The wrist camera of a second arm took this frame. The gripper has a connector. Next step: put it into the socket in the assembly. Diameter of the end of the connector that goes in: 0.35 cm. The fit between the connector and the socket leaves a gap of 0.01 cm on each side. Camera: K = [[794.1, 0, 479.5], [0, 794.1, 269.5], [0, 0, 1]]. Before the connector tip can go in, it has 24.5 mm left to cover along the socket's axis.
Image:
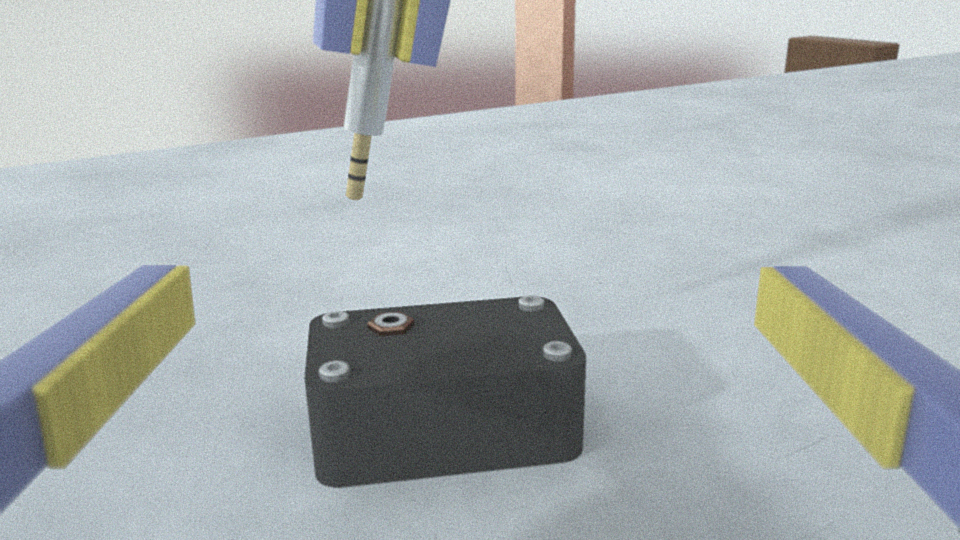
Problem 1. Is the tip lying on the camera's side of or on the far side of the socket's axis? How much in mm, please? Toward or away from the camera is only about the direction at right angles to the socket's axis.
6.1 mm to the far side

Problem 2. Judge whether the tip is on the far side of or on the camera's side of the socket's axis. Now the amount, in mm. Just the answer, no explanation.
6.1 mm to the far side

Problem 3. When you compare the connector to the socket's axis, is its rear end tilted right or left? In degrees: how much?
12° right

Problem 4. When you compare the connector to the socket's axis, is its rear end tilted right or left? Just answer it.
Right
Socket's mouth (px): (390, 319)
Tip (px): (353, 198)
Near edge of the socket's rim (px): (391, 323)
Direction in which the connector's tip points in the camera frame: [-0.19, 0.91, 0.36]
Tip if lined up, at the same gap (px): (383, 205)
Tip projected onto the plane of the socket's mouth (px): (362, 309)
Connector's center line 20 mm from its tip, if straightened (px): (345, 97)
